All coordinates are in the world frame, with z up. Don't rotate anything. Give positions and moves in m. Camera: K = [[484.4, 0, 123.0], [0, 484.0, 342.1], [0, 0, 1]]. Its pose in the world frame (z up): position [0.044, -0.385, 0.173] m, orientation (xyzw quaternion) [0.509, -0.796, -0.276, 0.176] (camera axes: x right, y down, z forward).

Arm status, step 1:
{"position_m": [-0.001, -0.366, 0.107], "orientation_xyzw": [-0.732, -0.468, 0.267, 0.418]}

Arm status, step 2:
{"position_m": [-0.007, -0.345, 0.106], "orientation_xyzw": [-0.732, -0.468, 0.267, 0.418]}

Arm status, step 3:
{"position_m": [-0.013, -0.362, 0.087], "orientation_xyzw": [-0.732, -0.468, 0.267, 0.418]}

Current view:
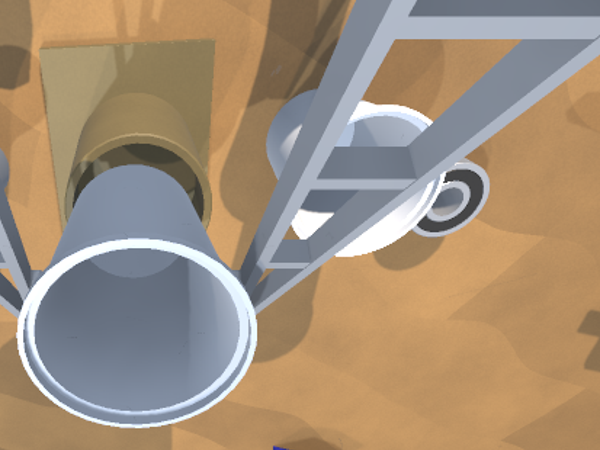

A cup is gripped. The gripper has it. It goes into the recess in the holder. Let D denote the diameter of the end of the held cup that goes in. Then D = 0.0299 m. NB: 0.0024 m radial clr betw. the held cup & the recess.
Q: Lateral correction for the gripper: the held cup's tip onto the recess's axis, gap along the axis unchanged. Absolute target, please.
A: [-0.015, -0.363, 0.087]
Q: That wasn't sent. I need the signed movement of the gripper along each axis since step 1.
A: [-0.012, 0.004, -0.020]
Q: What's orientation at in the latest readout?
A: [-0.732, -0.468, 0.267, 0.418]
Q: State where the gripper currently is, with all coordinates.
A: [-0.013, -0.362, 0.087]
